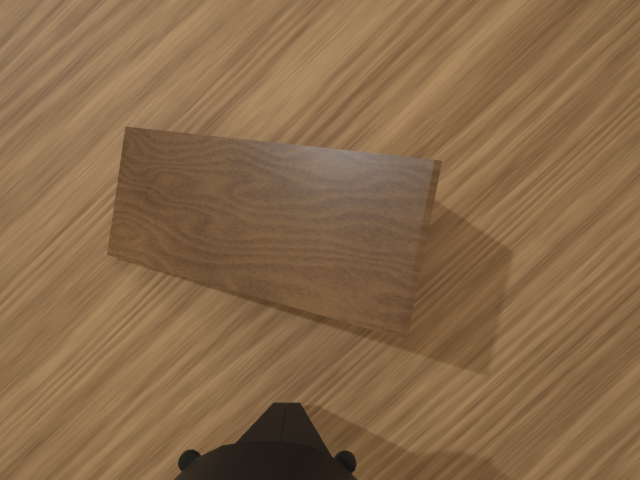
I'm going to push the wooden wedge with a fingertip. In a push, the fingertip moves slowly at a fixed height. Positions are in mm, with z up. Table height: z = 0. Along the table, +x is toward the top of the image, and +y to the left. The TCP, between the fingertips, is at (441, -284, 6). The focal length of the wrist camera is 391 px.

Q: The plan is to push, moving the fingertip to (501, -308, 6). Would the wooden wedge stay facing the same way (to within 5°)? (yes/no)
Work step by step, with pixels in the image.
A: The push goes from (287, 410) to (351, 250).
In the image, it goes mostly up.
The center of mass is at (293, 224).
The push's line passes right of the center of mass.
Pushing up, right of the center of mass, turns it counterclockwise.
Answer: no
